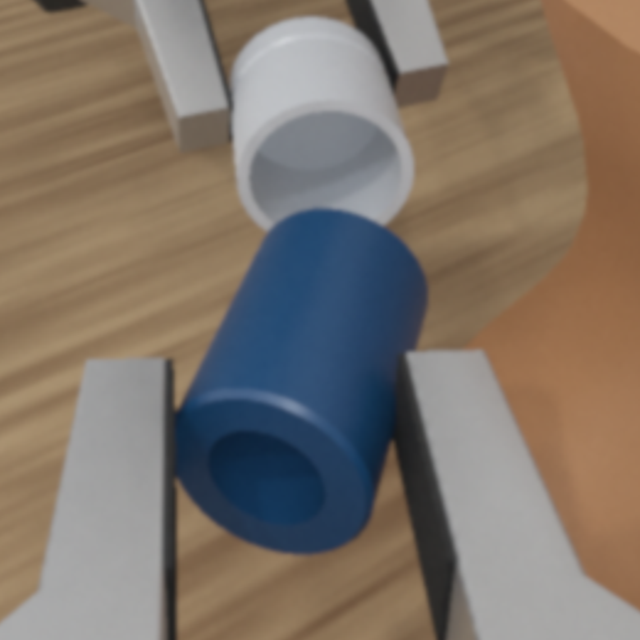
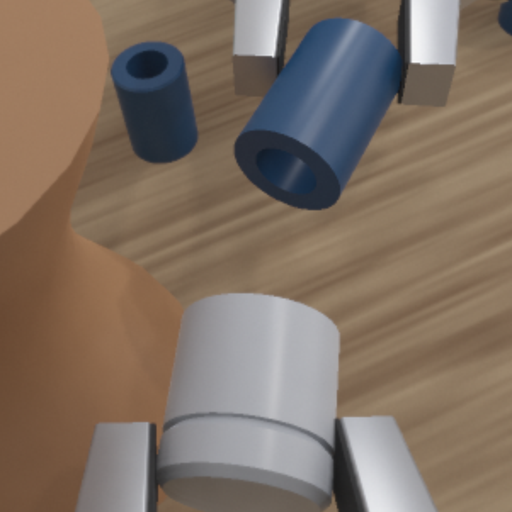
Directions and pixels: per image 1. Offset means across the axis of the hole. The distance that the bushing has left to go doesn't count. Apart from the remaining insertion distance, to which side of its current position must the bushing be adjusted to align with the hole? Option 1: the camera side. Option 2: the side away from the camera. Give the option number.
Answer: 2

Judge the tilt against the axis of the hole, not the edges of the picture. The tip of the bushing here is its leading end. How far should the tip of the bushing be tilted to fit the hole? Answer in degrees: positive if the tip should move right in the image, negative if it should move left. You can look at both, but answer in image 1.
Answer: -20.6°

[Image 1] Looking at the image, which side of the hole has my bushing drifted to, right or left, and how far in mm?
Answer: Left, 1 mm

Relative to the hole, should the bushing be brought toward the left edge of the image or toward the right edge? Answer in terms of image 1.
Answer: It should be brought toward the right edge.

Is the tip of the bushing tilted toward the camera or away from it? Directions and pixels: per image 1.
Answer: away
